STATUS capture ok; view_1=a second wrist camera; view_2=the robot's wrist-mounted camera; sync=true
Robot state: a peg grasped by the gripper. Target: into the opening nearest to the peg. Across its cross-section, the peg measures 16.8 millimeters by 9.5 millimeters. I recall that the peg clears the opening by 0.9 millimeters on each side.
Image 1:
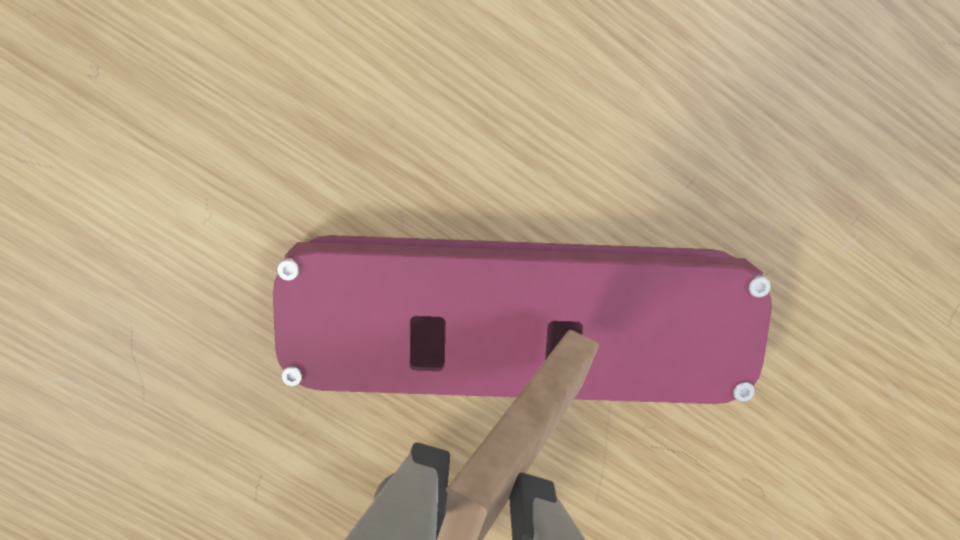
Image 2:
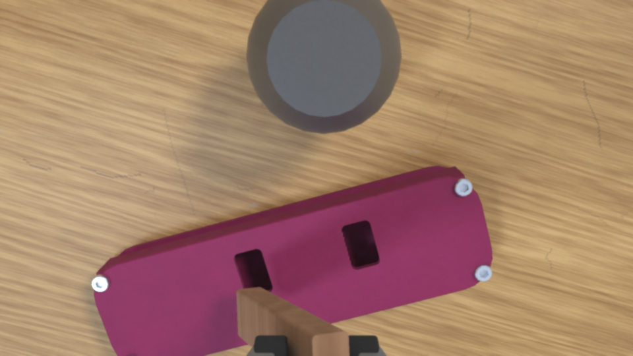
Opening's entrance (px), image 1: x=563, y=348
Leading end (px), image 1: x=574, y=359
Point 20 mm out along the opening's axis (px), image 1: x=571, y=375
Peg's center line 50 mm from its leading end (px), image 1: x=505, y=458
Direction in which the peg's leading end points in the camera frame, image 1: [0.42, -0.35, 0.83]
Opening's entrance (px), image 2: x=253, y=273
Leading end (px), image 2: x=250, y=311
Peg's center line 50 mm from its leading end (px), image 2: x=297, y=344
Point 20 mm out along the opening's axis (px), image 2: x=247, y=294
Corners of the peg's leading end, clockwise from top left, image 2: x=236, y=289, x=262, y=286, x=264, y=333, x=238, y=337
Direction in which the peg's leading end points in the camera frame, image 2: [-0.36, 0.02, 0.93]
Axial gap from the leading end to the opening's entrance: 22.3 mm
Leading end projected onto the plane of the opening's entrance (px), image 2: x=256, y=287
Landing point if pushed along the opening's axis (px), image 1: x=566, y=331
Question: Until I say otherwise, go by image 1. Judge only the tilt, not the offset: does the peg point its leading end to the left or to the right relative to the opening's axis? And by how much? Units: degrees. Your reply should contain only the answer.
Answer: Right, 26°
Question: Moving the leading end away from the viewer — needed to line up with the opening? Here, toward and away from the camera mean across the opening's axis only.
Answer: Yes
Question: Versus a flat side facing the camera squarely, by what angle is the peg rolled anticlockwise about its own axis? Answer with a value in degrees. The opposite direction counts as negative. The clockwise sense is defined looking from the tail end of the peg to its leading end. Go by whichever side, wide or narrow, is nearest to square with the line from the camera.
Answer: 11
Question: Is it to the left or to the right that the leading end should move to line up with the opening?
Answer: Left
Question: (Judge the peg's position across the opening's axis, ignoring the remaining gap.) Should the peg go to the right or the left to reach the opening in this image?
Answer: The left
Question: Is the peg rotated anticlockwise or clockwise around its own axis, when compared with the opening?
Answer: Clockwise
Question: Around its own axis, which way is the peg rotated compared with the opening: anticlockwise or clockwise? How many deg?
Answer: Clockwise, 16°
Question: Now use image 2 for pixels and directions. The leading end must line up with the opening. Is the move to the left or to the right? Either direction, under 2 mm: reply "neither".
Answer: Left
